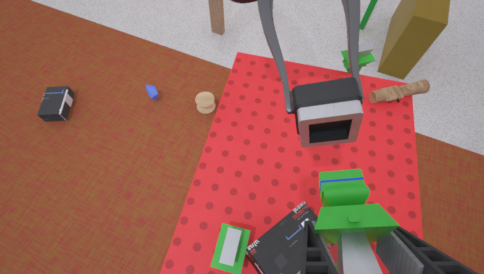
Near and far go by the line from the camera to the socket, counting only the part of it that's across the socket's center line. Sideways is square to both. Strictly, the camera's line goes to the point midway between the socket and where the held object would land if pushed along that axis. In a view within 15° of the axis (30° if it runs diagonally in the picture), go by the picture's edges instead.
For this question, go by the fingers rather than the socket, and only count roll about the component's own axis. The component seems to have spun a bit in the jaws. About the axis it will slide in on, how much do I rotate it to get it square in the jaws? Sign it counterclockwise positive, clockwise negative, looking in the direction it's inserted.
-13°
